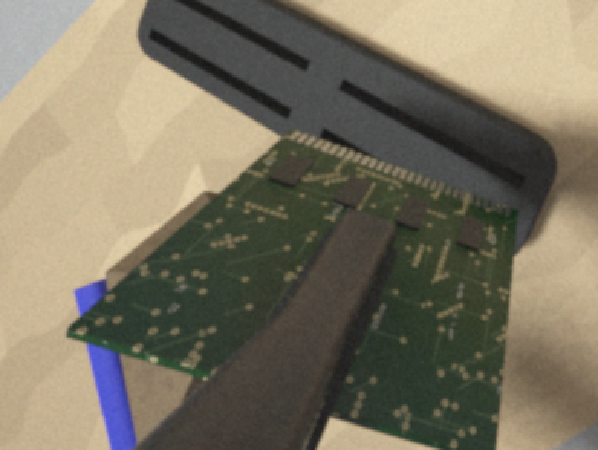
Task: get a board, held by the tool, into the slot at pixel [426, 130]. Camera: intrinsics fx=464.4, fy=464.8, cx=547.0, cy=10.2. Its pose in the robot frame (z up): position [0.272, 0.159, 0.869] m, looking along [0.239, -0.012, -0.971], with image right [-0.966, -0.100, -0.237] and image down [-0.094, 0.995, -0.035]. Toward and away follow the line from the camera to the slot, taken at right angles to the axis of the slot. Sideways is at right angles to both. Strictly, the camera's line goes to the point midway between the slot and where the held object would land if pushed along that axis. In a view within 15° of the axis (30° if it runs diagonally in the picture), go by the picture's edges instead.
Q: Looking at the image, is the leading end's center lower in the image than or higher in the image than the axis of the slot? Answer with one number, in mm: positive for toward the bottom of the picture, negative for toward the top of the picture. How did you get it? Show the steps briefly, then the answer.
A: Leading end at (406, 172), slot at (426, 130)
Gap along the axis ≈ 14.5 mm
Pushed straight in, it lands at (433, 157)
Its miss has a component of 26.5 px toward the bottom of the picture
Scale that way ≈ 3.53 px/mm
Offset = 26.5 / 3.53 = 7.5 mm
Answer: 7.5
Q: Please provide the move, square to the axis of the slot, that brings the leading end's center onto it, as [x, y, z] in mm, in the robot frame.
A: [3.0, -7.0, 0.0]
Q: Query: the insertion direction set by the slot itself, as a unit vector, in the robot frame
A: [0.00, 0.00, -1.00]
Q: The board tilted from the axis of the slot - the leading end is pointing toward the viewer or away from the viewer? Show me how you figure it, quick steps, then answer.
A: Leading end at (406, 172)
10 mm back along its center line: (394, 196)
If it were straight, that would be at (384, 185)
The difference has a component of 3.1 px toward the viewer
At about 3.78 px/mm, that's 3.1 / 3.78 = 0.8 mm
Its back end leans asin(0.8 / 10) = 5° that way, so its leading end points away from the viewer
Answer: away
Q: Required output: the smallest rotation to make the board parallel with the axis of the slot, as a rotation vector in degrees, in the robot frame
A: [14, 15, 0]
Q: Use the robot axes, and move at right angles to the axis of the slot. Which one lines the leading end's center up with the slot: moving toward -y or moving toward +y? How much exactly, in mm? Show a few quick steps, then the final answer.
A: Move toward the bottom of the picture ≈ -7.5 mm, along [-0.55, 0.84, 0.00]
Move away from the viewer ≈ -1.4 mm, along [0.84, 0.55, 0.00]
y: -7.5 × 0.84 + -1.4 × 0.55 = -7.1 mm
Answer: 7.1 mm -y
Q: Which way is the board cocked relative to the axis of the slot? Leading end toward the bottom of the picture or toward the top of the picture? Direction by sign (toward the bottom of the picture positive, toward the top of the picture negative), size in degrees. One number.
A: -20
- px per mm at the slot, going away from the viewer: 3.2
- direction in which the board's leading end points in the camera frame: [0.00, -0.23, 0.97]
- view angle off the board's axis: 36°
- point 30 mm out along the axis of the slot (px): (361, 159)
